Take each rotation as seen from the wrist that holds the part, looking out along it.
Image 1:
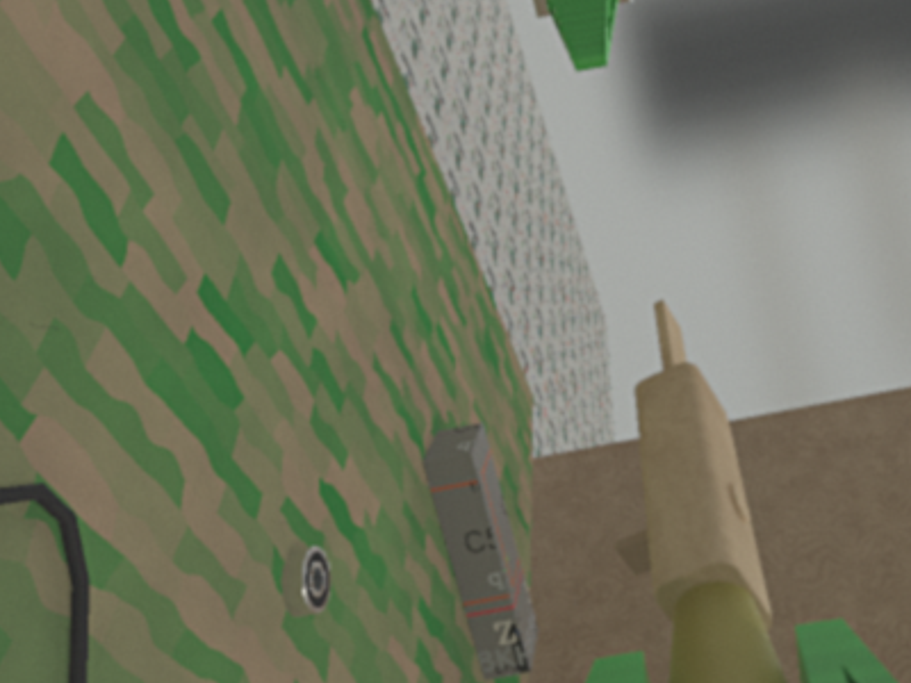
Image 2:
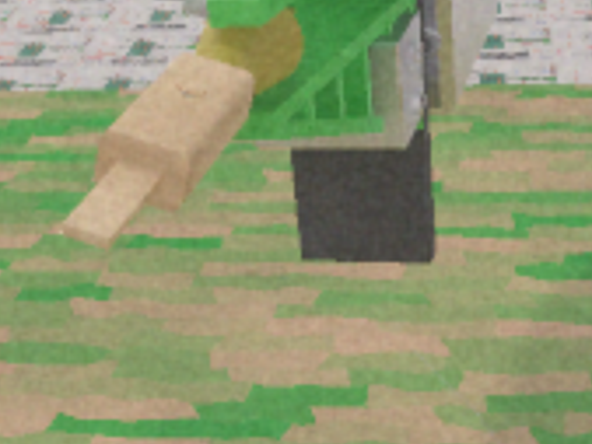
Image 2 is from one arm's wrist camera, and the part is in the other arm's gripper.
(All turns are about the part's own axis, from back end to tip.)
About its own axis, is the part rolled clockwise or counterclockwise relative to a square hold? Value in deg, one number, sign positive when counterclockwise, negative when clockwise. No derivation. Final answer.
19
